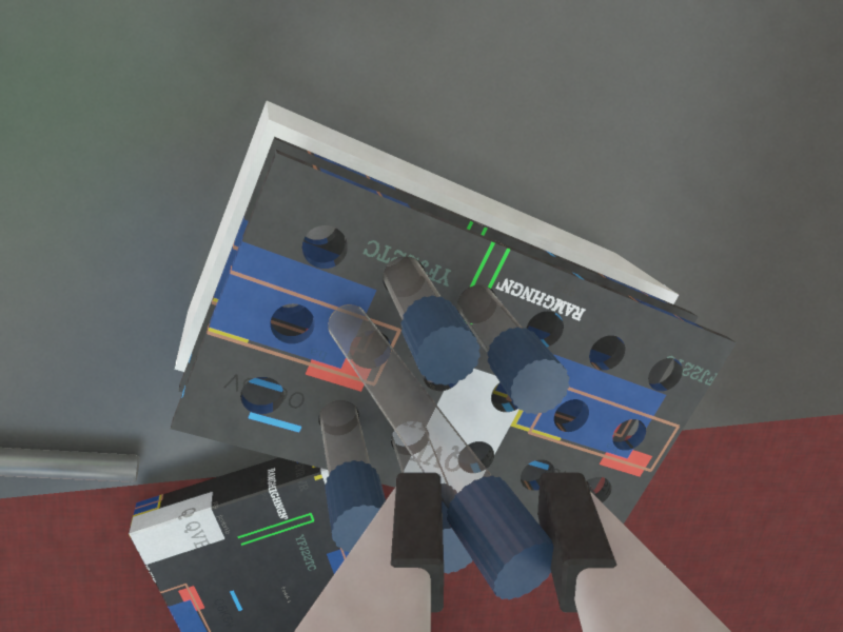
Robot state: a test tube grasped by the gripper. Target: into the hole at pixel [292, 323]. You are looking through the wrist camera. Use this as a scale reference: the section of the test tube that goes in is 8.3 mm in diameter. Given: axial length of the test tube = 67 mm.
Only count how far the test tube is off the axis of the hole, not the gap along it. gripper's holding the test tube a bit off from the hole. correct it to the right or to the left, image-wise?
to the left
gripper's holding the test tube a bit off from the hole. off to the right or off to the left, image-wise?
to the right
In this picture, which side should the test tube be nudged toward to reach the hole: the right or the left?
It should be nudged toward the left.
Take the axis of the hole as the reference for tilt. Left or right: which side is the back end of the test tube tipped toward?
Right
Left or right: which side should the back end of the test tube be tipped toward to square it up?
Left
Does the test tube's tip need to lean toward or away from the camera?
It needs to lean away from the camera.
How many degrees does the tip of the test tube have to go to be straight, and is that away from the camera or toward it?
11°, away from the camera
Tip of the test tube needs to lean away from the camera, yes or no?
Yes
